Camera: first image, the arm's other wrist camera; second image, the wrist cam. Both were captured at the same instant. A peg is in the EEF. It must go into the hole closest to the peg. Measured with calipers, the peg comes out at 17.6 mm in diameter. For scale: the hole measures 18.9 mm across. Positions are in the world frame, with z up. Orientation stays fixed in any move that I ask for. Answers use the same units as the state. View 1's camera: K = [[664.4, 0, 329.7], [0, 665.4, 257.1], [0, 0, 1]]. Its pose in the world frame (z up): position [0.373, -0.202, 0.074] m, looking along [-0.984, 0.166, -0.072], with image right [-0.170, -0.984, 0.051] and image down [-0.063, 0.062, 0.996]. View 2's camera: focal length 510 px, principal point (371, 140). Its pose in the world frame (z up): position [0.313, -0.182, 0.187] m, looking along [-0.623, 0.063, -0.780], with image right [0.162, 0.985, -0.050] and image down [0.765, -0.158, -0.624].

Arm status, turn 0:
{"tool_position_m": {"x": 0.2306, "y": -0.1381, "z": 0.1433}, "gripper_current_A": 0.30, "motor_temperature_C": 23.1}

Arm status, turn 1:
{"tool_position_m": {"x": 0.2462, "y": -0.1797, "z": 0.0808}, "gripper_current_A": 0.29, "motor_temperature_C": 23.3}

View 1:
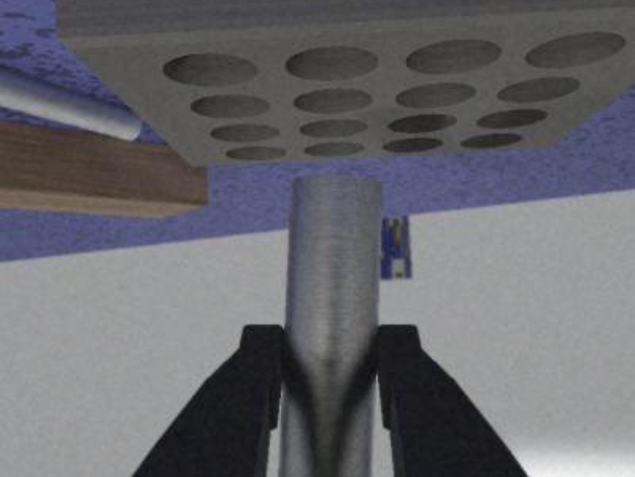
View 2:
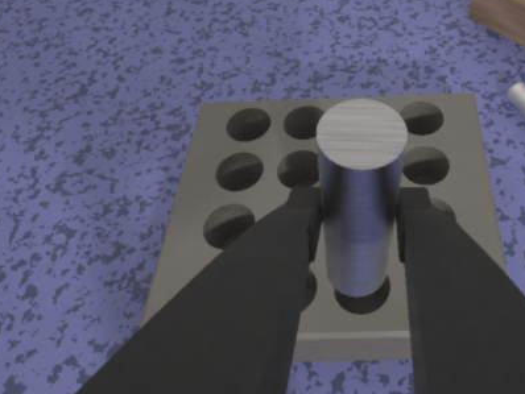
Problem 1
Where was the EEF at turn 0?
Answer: {"x": 0.2306, "y": -0.1381, "z": 0.1433}

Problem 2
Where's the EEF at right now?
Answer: {"x": 0.2462, "y": -0.1797, "z": 0.0808}

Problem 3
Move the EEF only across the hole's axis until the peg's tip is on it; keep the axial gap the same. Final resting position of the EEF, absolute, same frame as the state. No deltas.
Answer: {"x": 0.2415, "y": -0.1792, "z": 0.0808}
